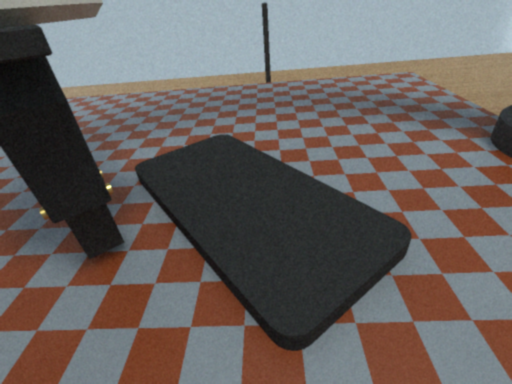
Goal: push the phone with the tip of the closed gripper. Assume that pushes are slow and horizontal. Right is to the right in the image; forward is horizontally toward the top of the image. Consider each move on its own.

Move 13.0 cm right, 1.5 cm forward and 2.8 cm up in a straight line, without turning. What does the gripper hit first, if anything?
Nothing

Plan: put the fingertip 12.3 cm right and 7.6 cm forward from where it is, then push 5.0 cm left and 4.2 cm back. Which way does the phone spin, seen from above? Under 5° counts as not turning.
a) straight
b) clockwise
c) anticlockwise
a

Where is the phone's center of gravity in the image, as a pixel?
[243, 198]
